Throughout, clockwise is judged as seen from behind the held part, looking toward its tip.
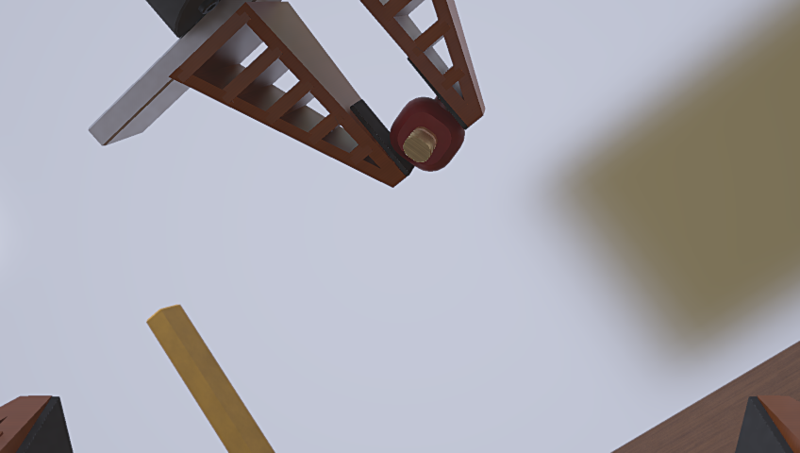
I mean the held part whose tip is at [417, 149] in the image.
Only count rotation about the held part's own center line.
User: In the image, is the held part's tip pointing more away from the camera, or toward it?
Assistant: toward

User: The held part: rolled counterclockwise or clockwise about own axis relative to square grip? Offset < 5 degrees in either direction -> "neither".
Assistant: clockwise
